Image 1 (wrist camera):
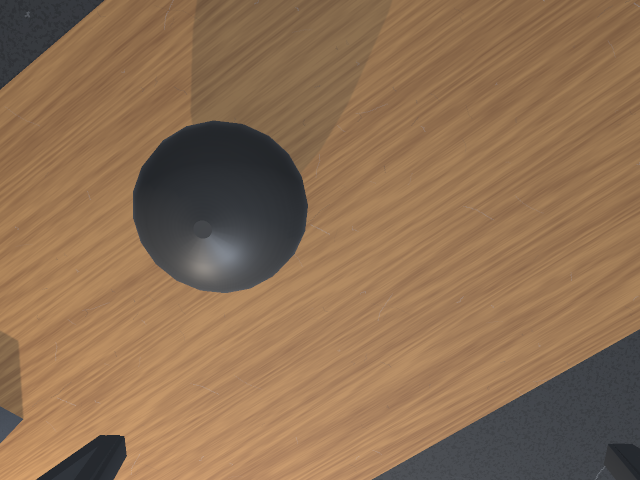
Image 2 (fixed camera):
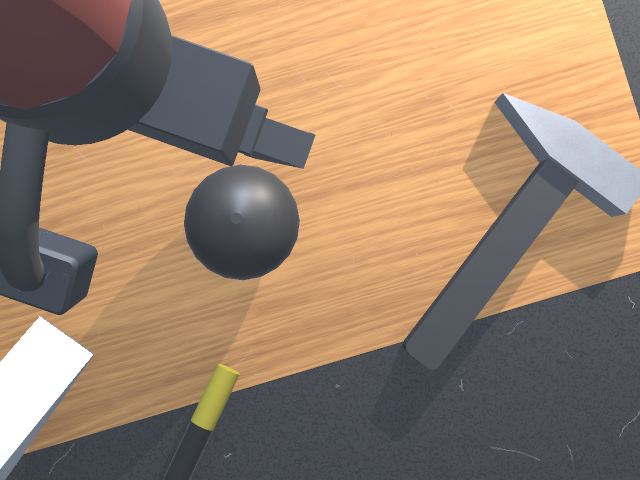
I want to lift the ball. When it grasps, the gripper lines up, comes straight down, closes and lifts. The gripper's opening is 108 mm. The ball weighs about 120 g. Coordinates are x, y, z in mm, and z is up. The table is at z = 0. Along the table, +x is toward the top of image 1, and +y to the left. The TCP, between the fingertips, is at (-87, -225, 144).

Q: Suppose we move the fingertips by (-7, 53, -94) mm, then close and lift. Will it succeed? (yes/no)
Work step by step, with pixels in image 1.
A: Open fingertips: (90, 304) and (347, 308)
Their height above the table: 49 mm
Way in: clear.
Between the pads: nothing. They close 4 mm to the side of it.
Answer: no

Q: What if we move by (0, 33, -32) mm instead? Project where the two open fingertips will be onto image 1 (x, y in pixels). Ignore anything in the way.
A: (56, 369) and (429, 375)
